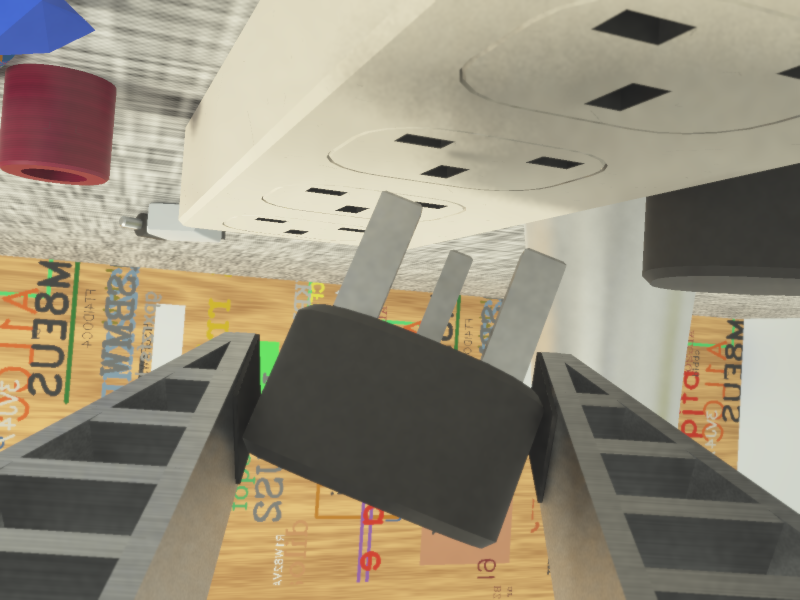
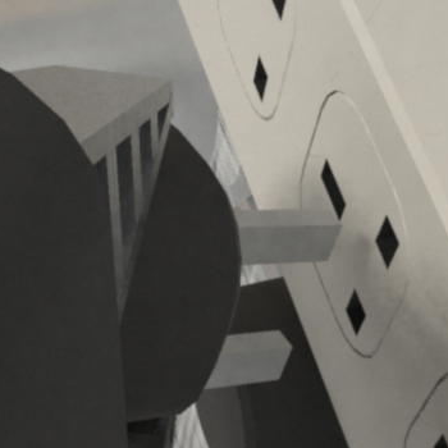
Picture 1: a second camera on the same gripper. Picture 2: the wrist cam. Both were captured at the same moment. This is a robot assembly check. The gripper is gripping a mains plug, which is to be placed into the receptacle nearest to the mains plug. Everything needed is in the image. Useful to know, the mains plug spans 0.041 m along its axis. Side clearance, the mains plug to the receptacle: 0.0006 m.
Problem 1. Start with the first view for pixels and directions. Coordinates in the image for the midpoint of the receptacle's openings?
(463, 163)
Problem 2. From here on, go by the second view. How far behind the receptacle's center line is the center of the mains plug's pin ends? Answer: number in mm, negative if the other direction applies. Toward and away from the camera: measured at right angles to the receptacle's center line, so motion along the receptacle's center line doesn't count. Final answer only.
-1.2
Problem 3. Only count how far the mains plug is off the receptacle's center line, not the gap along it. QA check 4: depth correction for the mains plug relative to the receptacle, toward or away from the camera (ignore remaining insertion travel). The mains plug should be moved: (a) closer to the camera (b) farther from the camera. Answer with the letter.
b
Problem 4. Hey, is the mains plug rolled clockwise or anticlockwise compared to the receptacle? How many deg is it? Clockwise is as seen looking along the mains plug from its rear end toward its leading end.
21 degrees anticlockwise
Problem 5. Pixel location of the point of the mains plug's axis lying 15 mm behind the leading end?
(187, 263)
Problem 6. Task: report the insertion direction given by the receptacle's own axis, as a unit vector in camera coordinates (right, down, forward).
[0.89, -0.20, 0.41]
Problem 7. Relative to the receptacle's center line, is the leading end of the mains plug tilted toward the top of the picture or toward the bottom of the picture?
Down
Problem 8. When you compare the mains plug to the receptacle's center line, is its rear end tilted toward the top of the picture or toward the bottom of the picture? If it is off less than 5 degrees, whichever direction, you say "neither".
Up
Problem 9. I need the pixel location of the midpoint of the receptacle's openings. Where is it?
(349, 228)
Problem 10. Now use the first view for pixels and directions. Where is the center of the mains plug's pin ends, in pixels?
(465, 246)
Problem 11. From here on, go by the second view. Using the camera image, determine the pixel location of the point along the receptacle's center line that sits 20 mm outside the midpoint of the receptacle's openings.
(227, 254)
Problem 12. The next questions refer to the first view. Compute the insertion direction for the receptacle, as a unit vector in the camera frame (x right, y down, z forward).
[0.06, -1.00, 0.05]
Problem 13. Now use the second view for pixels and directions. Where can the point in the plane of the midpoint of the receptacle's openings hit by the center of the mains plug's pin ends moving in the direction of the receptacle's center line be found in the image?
(354, 241)
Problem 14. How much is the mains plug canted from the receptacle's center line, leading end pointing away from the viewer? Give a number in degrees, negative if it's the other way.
+19
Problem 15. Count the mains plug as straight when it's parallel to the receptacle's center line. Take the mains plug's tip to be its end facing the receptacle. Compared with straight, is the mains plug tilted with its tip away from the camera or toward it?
It's tilted with its tip away from the camera.
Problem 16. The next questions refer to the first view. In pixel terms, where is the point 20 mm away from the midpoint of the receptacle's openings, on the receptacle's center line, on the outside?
(456, 288)
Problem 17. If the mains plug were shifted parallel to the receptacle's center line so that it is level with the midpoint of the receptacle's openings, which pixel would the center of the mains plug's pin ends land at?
(470, 161)
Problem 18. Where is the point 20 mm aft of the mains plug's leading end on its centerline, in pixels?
(418, 364)
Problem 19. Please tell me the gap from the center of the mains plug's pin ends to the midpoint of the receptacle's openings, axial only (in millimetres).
13.5
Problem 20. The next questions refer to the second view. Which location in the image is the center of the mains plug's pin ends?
(273, 259)
